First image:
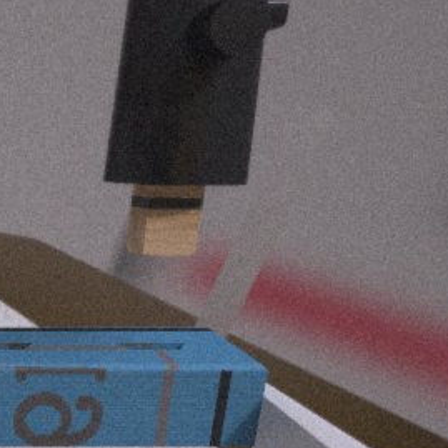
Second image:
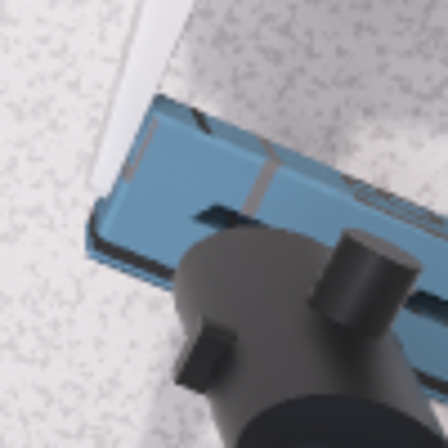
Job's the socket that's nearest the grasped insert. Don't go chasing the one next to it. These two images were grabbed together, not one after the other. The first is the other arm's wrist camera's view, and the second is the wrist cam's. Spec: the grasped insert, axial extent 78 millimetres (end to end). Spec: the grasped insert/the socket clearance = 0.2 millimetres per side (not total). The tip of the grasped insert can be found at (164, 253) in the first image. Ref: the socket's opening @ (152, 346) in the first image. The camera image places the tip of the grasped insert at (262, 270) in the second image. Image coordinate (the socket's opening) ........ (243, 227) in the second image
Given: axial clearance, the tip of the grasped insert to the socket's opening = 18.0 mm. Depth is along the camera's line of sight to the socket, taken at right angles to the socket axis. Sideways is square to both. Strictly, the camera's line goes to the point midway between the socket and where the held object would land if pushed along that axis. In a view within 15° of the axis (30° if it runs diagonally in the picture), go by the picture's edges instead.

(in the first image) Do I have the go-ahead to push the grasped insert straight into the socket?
Yes. It's lined up and straight, so push it straight in.
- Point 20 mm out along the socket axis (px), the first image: (165, 242)
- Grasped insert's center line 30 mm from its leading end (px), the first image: (186, 75)
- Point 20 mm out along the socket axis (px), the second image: (264, 276)
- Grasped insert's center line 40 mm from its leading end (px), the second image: (319, 407)
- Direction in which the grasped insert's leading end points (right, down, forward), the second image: [0.01, -0.34, 0.94]
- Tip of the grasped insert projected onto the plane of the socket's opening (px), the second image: (243, 227)
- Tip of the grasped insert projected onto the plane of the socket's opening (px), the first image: (152, 346)
